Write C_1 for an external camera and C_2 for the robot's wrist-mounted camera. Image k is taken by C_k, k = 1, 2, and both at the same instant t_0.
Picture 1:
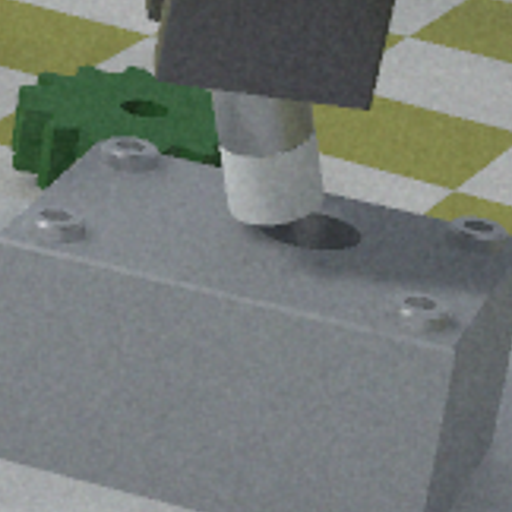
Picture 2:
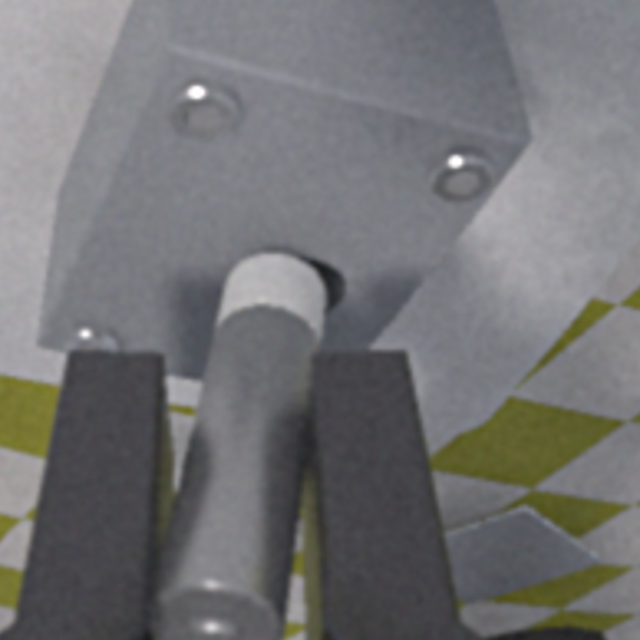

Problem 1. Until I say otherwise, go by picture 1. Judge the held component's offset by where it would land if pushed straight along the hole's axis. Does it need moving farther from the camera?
Yes.

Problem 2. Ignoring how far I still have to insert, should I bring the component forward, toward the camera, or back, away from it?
I should bring it back.

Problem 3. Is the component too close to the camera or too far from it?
Too close

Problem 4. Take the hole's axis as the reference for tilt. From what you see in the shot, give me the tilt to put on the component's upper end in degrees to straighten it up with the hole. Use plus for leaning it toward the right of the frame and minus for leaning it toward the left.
15.6°

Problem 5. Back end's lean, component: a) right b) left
b

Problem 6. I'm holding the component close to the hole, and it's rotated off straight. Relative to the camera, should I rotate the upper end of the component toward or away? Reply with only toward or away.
away

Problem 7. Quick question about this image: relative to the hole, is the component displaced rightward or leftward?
It's displaced leftward.

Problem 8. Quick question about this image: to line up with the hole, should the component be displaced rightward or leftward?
It should be displaced rightward.

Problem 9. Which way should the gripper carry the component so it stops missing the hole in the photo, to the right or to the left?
It should carry it to the right.
